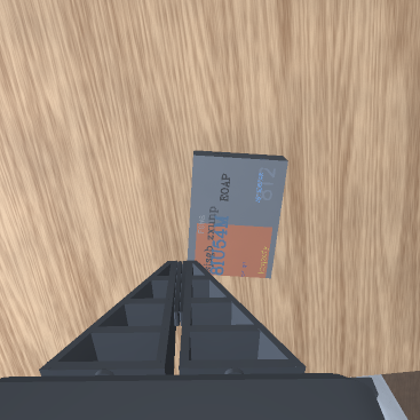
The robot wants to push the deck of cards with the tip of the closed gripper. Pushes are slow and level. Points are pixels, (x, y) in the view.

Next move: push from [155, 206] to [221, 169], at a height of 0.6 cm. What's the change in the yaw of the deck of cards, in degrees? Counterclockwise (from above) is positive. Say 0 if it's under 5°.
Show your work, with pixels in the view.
In the view, it goes mostly right.
The center of mass is at [233, 216].
The push's line passes above the center of mass.
Pushing right, above the center of mass, turns it clockwise.
Answer: -33
